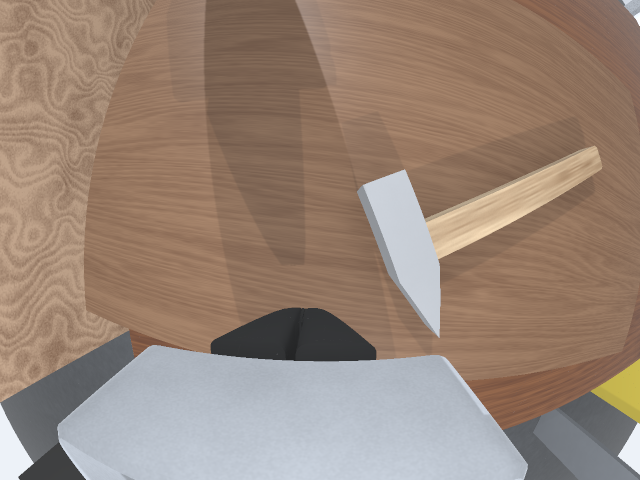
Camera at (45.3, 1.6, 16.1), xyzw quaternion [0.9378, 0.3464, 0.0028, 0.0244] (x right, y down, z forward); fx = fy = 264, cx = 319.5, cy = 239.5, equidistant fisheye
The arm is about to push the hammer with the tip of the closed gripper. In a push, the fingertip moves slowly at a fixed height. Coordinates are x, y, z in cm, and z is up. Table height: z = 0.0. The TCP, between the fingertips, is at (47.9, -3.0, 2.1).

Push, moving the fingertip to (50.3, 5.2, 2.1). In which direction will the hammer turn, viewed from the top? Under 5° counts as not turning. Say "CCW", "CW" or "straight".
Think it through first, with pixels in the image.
The push goes from (304, 319) to (432, 237).
In the image, it goes mostly right.
The center of mass is at (425, 236). Projected to the push's height, it's at (431, 236).
The push's line passes through the center of mass.
Pushing right, through the center of mass, slides it with almost no turn.
Answer: straight

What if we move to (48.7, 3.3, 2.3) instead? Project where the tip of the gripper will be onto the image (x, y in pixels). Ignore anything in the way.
(391, 243)
